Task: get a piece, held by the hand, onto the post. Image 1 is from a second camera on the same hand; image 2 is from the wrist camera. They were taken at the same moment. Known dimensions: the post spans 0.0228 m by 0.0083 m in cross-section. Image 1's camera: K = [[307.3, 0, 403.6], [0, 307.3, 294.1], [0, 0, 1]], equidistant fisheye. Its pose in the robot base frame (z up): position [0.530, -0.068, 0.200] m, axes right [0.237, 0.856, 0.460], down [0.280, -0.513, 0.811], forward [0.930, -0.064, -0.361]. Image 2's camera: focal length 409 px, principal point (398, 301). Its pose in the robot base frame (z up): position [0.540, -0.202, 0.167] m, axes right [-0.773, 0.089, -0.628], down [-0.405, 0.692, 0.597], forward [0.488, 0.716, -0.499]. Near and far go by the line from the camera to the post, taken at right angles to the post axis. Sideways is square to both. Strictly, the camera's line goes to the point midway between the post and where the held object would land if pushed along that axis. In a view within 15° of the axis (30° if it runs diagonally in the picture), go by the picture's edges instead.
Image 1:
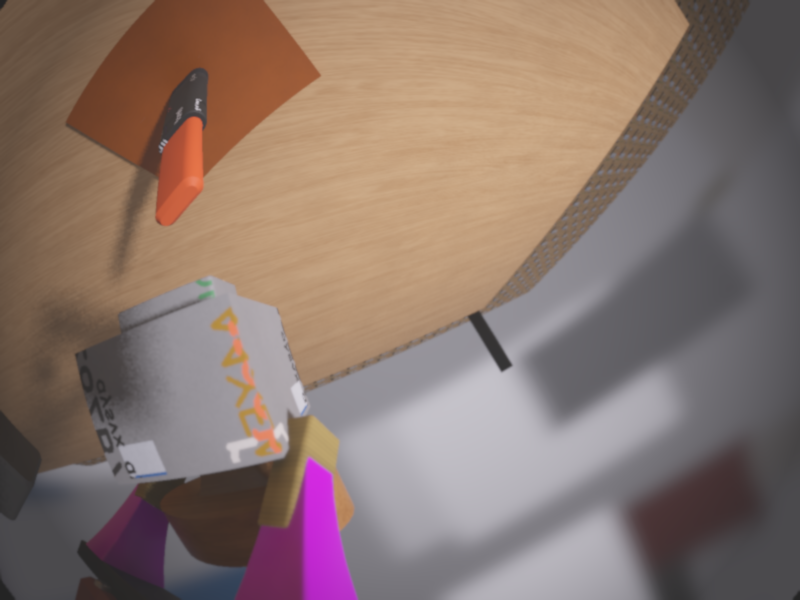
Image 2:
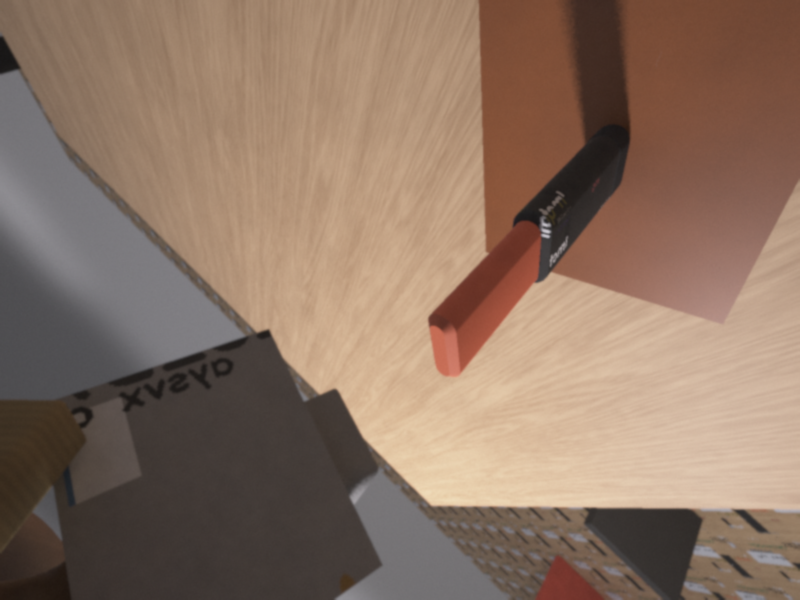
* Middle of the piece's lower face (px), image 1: (175, 298)
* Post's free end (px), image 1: (178, 206)
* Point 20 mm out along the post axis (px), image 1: (179, 252)
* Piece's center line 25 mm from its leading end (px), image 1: (200, 393)
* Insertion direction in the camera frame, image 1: [-0.46, -0.81, 0.36]
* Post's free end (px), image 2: (439, 352)
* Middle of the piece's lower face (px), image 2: (345, 452)
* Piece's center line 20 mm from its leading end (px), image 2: (245, 505)
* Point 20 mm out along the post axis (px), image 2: (388, 411)
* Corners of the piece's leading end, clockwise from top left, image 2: (336, 385), (380, 469), (352, 507), (320, 441)
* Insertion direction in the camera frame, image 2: [0.63, -0.60, 0.50]
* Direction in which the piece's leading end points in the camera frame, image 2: [0.83, -0.29, 0.48]
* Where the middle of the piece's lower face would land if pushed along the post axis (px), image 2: (440, 344)
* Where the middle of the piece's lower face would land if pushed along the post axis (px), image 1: (171, 212)

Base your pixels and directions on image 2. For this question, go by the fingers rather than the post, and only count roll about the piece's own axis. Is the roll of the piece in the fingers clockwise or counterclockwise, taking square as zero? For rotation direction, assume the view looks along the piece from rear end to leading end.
Clockwise

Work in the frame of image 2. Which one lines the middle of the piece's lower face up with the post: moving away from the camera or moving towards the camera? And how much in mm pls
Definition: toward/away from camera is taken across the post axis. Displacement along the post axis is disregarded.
3.2 mm away

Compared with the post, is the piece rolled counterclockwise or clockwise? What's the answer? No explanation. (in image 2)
Clockwise

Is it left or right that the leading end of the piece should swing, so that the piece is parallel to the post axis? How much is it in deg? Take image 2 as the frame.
20.5 degrees left

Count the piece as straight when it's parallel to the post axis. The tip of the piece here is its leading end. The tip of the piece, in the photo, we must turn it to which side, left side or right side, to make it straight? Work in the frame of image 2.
left

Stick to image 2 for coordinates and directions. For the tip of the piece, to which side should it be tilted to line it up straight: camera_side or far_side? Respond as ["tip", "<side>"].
["tip", "camera_side"]

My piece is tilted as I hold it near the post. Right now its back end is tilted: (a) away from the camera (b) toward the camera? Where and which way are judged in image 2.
b
